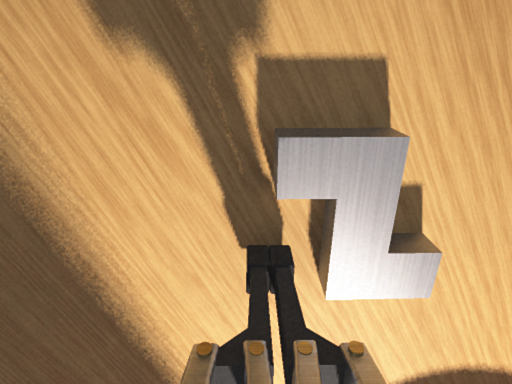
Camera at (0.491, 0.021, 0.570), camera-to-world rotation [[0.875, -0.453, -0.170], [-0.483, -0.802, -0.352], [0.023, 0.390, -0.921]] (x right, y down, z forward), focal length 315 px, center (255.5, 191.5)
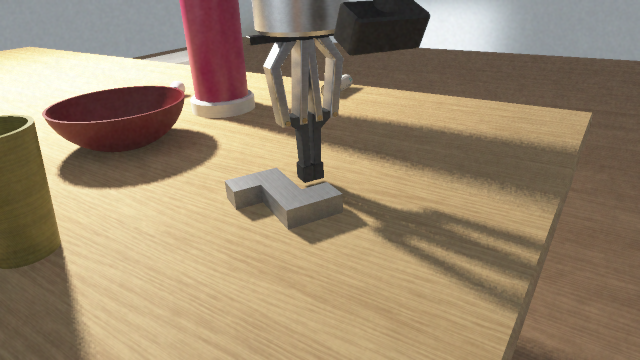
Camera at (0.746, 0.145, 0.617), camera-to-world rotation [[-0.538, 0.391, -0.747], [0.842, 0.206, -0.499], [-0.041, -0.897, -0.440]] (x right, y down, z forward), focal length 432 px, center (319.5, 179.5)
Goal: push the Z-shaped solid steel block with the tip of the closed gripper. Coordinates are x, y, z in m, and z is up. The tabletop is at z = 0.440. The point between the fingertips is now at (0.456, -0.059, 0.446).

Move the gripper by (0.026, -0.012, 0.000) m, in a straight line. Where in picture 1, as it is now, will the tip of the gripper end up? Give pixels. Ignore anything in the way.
(327, 254)

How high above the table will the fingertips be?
0.006 m

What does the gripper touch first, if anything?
The Z-shaped solid steel block
